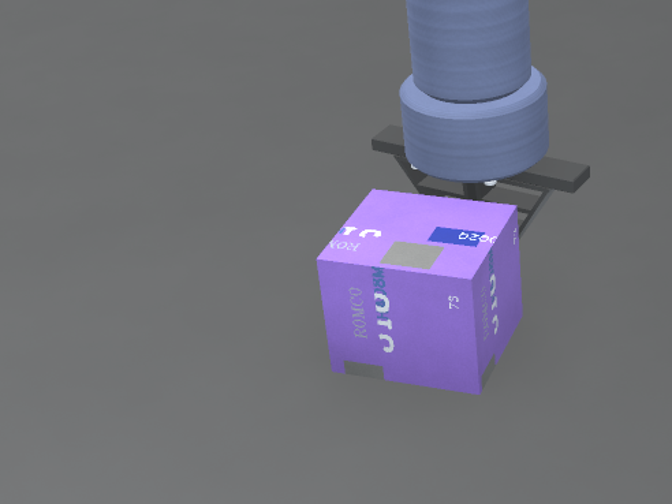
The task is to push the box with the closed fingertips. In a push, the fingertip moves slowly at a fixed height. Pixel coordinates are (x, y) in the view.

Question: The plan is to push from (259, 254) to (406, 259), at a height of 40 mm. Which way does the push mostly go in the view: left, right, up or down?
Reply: right

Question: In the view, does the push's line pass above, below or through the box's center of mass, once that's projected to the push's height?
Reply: Through it

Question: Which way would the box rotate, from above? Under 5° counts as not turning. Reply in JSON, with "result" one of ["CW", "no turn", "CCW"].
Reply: {"result": "no turn"}
